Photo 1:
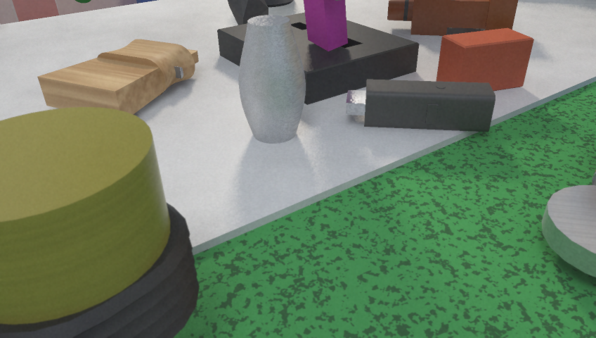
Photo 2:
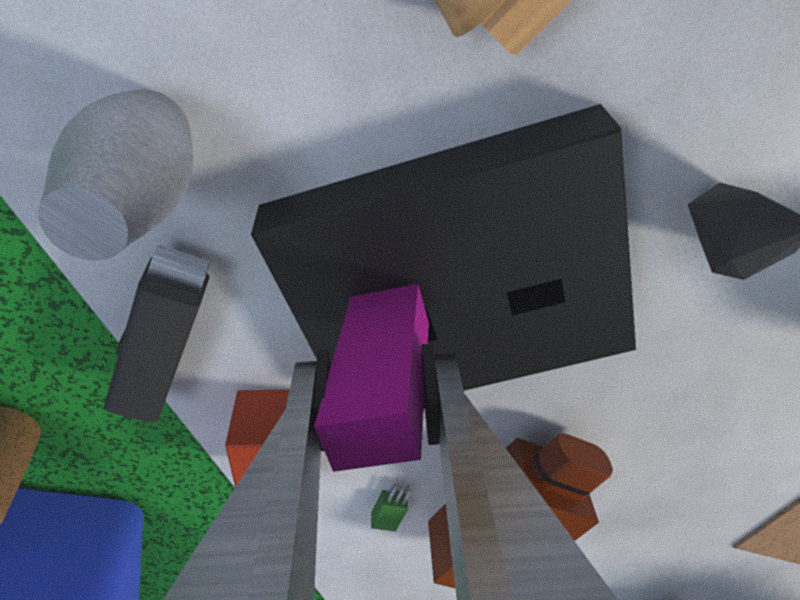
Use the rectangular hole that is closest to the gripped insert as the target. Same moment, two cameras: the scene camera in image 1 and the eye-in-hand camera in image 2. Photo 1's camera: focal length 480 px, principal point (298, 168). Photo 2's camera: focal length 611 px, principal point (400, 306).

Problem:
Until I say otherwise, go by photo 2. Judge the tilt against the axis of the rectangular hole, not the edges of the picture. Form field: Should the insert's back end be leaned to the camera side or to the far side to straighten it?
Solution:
The back end should be leaned 9° to the far side.

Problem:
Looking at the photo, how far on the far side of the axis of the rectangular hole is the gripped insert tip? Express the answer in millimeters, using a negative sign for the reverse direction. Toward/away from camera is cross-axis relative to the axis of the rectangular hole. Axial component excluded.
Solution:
-8.1

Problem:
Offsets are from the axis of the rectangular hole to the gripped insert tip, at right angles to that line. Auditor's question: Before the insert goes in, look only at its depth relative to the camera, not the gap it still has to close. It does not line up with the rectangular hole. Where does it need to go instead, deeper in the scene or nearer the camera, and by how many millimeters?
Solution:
Deeper in the scene, 8.1 mm

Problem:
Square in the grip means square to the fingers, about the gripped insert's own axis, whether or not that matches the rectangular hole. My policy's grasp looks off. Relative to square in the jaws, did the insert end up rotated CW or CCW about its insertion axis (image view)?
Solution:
CCW

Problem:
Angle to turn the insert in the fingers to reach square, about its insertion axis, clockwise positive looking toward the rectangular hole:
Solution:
+12°

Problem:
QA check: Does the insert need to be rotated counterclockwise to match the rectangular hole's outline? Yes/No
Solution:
Yes

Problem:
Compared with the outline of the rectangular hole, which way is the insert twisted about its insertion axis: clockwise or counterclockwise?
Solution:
It's twisted clockwise.

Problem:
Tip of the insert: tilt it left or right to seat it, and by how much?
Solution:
Left by 6°
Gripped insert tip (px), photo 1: (327, 41)
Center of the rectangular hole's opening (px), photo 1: (342, 41)
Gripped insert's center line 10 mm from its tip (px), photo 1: (325, 19)
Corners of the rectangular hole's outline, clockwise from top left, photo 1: (322, 39), (340, 35), (363, 43), (344, 48)
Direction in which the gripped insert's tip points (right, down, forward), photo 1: [0.12, 0.75, 0.65]
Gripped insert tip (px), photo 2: (390, 310)
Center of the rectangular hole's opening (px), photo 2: (400, 332)
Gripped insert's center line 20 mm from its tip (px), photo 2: (381, 362)
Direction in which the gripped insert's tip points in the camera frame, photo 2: [0.07, -0.50, 0.86]
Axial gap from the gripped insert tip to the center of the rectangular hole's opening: 1.6 mm
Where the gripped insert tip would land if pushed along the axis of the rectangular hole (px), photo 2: (389, 305)
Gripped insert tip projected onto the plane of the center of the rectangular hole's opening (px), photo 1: (327, 45)

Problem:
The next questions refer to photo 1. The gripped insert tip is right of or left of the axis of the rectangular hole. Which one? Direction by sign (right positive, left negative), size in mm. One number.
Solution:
-6.5

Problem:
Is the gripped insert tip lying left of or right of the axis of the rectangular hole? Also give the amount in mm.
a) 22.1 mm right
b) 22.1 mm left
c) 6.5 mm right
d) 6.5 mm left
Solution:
d

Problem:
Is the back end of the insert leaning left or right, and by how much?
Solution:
Left, 5°

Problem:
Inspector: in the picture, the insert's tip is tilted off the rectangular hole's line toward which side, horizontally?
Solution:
Right

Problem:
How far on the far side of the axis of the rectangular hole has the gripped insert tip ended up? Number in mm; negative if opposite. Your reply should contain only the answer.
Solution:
-5.2

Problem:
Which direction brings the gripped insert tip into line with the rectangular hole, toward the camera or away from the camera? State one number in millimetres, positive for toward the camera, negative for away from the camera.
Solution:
-5.2
